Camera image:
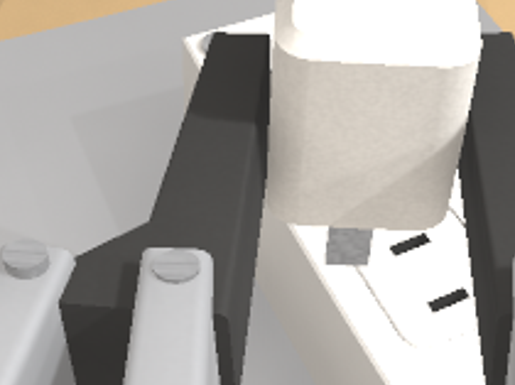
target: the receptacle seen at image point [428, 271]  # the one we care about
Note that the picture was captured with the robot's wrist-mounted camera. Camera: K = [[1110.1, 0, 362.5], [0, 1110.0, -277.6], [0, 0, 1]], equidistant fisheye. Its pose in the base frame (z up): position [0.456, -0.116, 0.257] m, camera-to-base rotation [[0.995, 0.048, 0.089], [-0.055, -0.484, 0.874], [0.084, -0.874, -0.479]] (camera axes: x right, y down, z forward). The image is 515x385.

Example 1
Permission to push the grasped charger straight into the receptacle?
No. Tilt the grasped charger's tail end 4° toward the viewer, pivoting on its tip. Roll it 28° anticlockwise, as seen from its tail end. Move the grasped charger 14 mm to the right and 6 mm away from the viewer. Then guide it straight in.
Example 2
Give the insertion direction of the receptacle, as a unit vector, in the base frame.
[0.00, 0.00, -1.00]
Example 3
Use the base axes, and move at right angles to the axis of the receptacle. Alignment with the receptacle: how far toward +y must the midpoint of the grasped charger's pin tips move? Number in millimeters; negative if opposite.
+3
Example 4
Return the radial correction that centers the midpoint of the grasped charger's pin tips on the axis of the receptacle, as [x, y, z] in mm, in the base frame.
[15.0, 3.1, 0.0]
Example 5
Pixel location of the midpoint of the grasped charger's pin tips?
(346, 230)
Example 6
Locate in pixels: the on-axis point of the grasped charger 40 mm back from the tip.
(369, 37)
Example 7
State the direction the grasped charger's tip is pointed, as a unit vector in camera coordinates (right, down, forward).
[-0.08, 0.90, 0.42]
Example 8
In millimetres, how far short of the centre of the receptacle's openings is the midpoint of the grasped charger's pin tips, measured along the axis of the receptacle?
17 mm
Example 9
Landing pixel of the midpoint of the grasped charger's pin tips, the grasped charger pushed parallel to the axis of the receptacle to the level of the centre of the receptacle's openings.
(338, 287)
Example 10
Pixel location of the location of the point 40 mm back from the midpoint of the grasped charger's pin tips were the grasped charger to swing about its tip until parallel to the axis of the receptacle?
(370, 51)
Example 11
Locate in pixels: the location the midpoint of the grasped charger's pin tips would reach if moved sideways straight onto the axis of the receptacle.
(442, 214)
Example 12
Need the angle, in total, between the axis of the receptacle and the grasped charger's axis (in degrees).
4°
